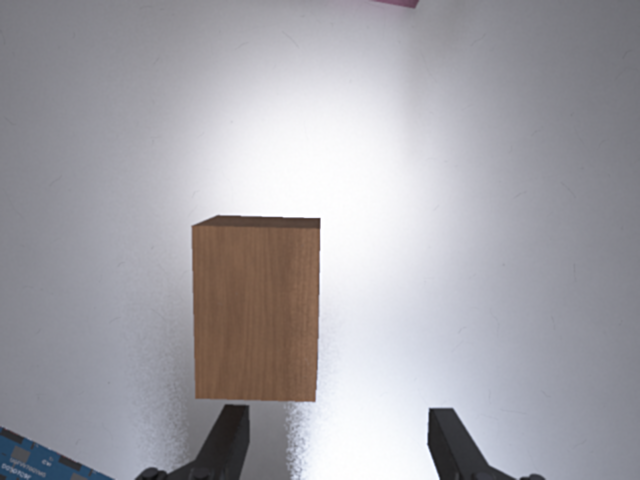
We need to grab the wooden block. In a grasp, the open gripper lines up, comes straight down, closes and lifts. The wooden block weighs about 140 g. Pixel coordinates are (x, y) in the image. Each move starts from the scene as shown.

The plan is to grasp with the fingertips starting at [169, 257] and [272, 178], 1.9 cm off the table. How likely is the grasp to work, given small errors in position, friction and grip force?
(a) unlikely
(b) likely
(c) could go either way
a

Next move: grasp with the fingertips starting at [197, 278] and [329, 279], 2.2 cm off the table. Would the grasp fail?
No.

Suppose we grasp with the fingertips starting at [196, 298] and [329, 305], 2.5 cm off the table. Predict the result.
It's held firmly, and lifts cleanly.

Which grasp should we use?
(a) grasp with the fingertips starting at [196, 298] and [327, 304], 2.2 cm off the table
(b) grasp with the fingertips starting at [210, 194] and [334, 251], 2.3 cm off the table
(a)

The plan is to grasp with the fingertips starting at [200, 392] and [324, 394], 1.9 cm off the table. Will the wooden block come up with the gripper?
No.

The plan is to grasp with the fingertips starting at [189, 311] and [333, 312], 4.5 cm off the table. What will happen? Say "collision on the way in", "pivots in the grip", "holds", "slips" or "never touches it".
holds

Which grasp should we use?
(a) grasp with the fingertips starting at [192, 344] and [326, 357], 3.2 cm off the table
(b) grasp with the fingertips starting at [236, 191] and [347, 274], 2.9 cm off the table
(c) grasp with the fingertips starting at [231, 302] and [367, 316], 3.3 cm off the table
(a)

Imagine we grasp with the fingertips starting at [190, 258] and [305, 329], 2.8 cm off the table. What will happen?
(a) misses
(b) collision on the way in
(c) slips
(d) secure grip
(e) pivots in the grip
b

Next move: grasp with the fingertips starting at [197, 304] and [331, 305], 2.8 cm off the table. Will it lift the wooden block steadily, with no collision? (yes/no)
yes
